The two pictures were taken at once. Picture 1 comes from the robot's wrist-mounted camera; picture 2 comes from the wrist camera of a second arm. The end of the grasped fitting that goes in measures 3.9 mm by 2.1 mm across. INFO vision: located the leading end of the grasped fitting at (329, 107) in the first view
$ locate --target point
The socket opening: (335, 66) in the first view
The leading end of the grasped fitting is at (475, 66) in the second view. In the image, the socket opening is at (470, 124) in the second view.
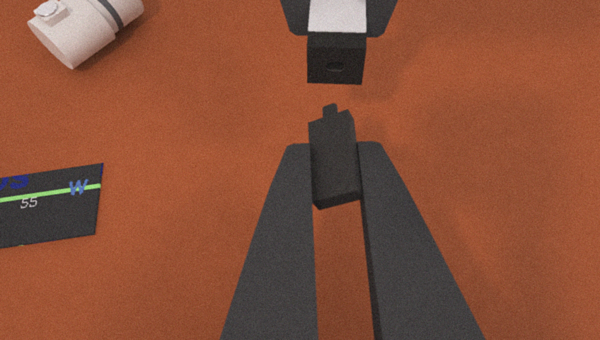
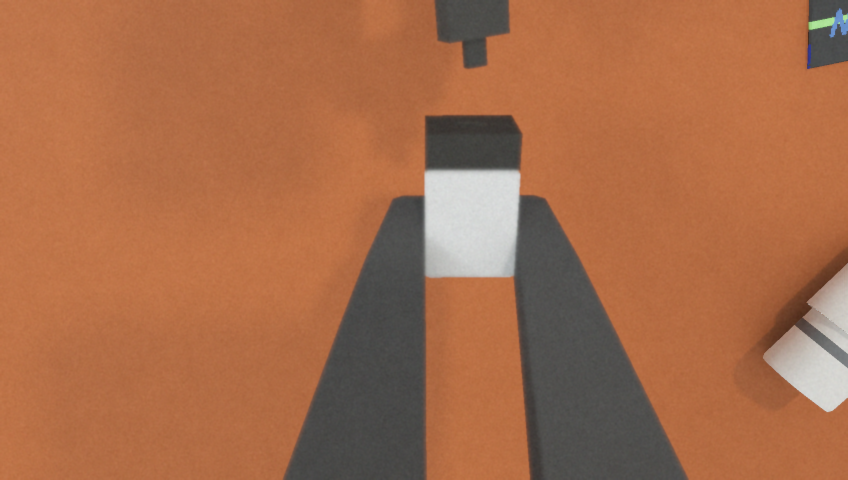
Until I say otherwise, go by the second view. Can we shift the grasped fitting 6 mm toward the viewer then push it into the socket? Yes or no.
No. Swing the grasped fitting's back end 5.0° to the right and 2.2° away from the viewer, pivoting on its leading end. Twist it 25.0° clockwise, as seen from its back end. Then make that move, and push it straight in.
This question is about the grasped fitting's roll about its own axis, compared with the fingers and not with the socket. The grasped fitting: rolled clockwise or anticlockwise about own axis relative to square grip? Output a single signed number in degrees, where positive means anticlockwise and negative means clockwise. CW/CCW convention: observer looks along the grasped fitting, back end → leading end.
25.0
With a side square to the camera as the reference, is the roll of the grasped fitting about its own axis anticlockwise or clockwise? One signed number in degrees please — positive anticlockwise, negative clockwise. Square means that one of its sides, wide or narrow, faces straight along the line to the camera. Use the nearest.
28.7
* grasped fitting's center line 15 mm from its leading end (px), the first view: (333, 154)
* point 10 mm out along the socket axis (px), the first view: (334, 96)
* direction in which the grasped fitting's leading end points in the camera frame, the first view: [-0.02, -0.82, 0.57]
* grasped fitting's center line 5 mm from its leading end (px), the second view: (473, 34)
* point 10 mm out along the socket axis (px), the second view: (472, 58)
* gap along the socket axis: 8 mm
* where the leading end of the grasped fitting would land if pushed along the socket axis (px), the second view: (474, 114)
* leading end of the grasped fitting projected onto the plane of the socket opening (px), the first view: (330, 84)
